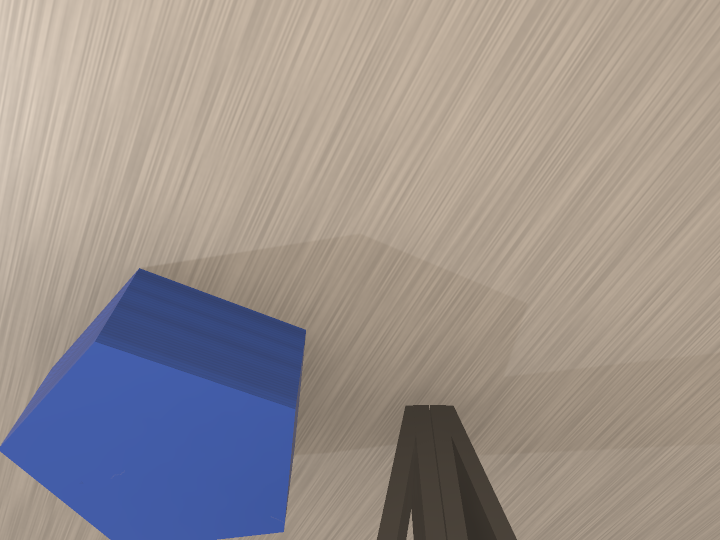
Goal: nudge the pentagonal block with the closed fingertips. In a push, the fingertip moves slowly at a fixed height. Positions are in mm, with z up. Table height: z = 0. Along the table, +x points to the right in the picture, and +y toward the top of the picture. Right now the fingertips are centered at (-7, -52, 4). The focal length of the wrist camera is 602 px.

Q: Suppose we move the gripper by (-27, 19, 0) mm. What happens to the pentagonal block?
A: It slides, and turns counterclockwise by about 20° (seen from above).

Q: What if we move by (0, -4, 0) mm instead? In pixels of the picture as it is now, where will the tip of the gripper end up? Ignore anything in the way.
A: (425, 458)
